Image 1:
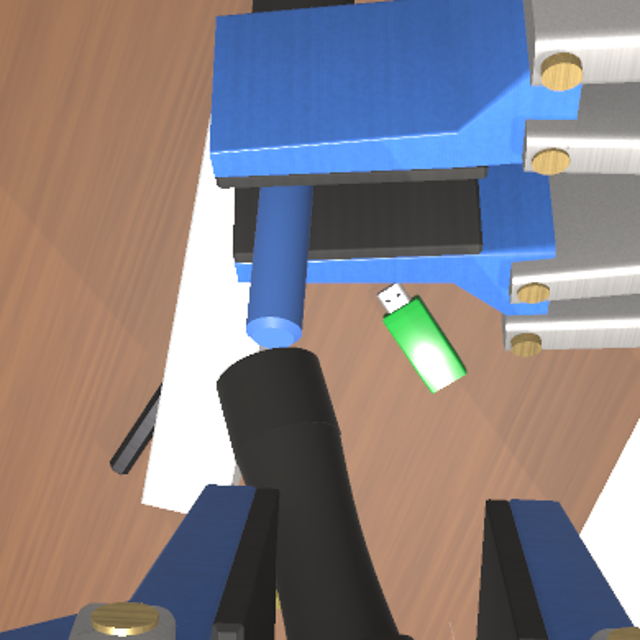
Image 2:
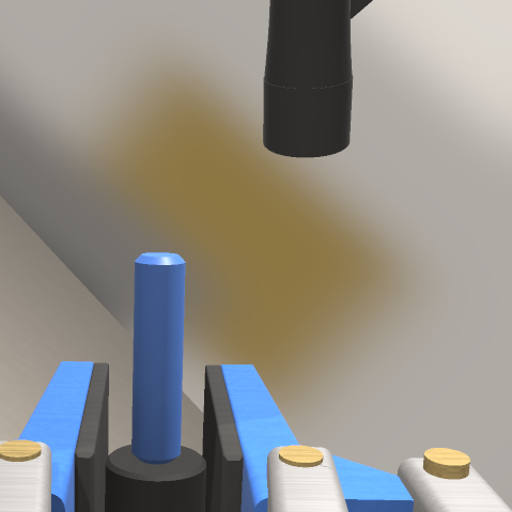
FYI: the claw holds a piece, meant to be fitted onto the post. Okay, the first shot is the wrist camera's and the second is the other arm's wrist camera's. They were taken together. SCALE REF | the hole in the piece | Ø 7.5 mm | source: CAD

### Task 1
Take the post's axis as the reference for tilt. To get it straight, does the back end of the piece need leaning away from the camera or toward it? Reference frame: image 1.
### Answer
Toward the camera
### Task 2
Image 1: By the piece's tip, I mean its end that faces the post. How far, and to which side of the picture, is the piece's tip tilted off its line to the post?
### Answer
19° to the left
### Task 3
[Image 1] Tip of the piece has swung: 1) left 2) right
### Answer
1
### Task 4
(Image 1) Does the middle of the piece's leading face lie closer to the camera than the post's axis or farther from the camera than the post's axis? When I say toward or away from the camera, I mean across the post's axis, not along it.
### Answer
Closer
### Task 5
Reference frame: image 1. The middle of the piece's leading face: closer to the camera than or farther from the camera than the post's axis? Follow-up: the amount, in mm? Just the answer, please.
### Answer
19.1 mm closer
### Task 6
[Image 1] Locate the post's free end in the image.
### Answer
[273, 338]
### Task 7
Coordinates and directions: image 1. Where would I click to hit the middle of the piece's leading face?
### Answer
[267, 372]
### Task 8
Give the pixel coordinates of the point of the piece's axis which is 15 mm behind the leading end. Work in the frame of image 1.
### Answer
[303, 501]
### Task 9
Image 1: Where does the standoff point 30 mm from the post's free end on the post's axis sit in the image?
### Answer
[252, 566]
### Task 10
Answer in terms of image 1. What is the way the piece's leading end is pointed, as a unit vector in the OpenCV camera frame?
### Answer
[-0.27, -0.87, 0.41]
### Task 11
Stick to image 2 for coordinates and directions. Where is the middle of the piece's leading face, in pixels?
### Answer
[305, 144]
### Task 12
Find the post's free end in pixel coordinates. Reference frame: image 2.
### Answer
[160, 254]
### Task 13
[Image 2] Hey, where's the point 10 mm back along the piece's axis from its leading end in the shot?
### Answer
[307, 68]
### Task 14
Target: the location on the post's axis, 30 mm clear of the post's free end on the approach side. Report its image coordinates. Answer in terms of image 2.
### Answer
[164, 30]
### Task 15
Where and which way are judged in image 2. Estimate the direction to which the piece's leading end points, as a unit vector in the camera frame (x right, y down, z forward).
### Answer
[0.06, 0.88, 0.46]
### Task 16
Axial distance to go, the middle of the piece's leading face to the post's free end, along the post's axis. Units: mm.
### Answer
15.4 mm
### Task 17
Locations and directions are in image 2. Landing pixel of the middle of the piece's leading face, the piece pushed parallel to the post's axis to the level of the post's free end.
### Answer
[300, 259]
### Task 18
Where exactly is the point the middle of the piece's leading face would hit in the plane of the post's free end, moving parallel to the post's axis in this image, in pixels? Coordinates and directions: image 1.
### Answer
[278, 252]
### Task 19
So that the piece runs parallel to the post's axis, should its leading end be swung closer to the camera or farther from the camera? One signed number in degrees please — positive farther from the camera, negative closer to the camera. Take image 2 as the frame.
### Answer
-19
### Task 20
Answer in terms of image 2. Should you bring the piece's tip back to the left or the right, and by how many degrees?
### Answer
The left, 3°
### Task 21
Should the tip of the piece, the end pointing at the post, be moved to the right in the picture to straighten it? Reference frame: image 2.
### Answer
No
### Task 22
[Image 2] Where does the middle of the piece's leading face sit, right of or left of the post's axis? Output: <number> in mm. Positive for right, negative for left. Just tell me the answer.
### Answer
19.1
